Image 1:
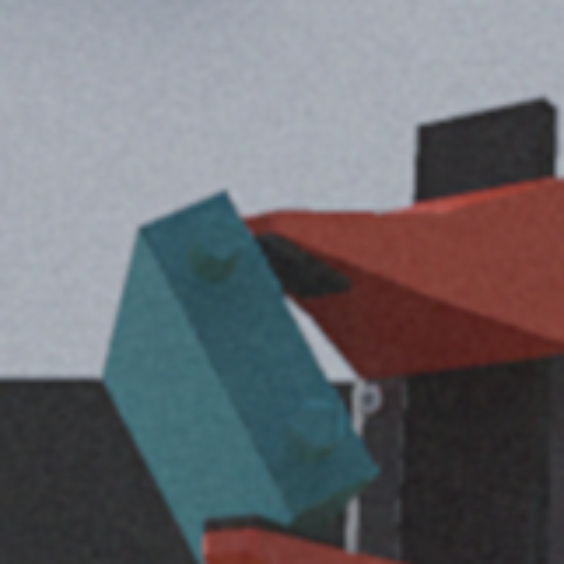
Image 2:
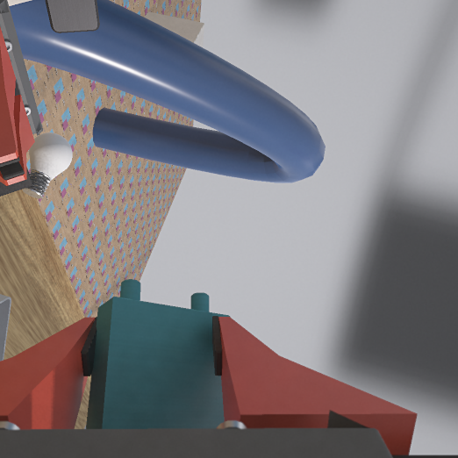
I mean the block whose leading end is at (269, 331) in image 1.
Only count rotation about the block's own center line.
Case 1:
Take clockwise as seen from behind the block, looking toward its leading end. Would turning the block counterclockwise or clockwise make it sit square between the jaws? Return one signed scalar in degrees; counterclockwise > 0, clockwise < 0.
32
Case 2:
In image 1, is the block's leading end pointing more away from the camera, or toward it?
toward
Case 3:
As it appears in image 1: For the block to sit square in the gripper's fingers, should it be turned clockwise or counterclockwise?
clockwise
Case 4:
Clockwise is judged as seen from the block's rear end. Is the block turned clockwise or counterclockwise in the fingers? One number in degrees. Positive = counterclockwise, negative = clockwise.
-32
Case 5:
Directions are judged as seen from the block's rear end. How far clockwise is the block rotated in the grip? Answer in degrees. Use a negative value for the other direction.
32
